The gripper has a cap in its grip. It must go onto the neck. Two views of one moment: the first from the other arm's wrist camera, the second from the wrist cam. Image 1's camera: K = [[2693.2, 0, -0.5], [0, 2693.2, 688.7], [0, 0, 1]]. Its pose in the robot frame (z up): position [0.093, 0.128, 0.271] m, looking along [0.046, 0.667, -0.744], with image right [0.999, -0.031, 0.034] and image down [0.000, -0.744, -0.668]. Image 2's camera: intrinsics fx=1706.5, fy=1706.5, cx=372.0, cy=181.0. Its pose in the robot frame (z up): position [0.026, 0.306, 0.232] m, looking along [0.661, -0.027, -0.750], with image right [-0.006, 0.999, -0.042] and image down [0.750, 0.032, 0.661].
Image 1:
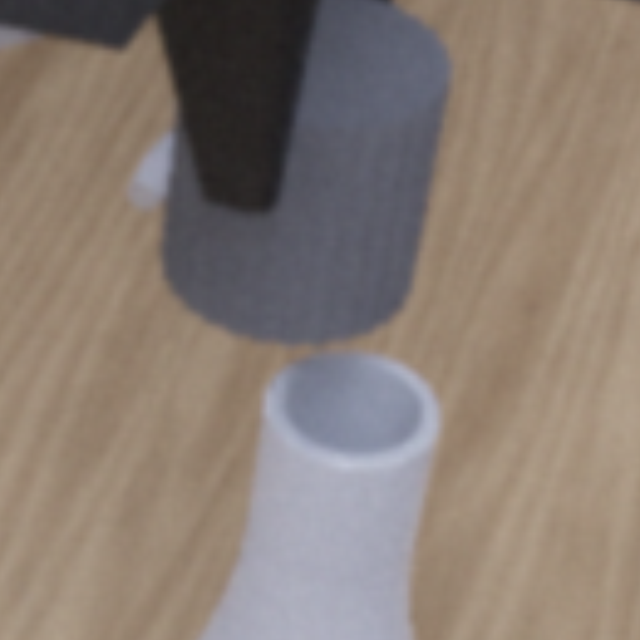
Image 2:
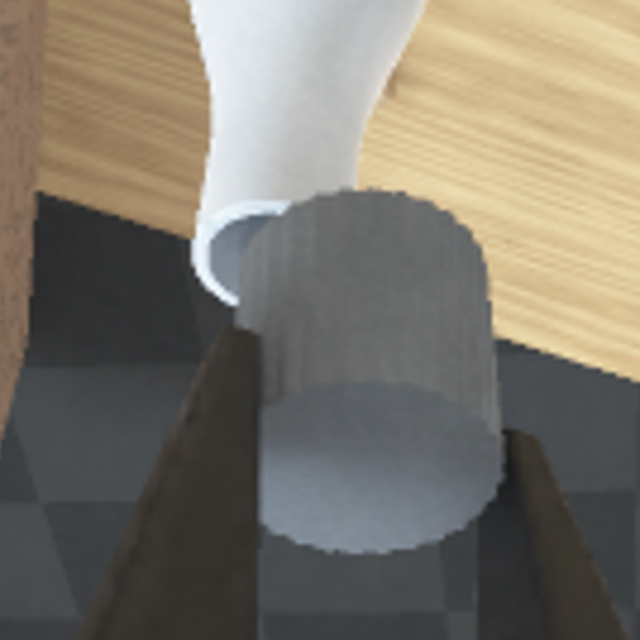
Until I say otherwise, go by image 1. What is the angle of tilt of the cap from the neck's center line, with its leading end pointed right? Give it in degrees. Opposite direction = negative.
0
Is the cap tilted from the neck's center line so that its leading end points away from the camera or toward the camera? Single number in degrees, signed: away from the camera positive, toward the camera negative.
-3
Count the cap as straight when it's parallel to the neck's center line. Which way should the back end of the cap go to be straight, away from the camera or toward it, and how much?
Toward the camera, 3 degrees.
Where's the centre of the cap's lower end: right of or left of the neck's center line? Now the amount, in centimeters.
Left, 0.72 cm
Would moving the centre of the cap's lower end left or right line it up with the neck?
Right
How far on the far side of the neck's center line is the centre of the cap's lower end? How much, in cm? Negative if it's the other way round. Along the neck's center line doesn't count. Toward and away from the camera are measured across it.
+0.72
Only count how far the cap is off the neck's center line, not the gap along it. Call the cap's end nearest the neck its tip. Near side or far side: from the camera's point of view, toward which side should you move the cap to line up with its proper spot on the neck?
Near side
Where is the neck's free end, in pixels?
(352, 406)
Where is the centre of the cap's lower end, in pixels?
(286, 268)
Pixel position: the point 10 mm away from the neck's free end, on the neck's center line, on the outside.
(369, 312)
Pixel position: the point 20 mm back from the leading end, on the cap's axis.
(316, 56)
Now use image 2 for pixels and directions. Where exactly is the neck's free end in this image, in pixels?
(271, 261)
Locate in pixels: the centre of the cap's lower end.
(363, 279)
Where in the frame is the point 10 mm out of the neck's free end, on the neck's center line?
(261, 343)
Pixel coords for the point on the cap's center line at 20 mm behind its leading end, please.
(365, 468)
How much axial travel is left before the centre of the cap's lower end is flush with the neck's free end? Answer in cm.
0.74 cm
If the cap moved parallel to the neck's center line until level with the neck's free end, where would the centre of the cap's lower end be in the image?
(367, 219)
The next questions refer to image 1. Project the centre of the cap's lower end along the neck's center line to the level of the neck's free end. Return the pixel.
(276, 337)
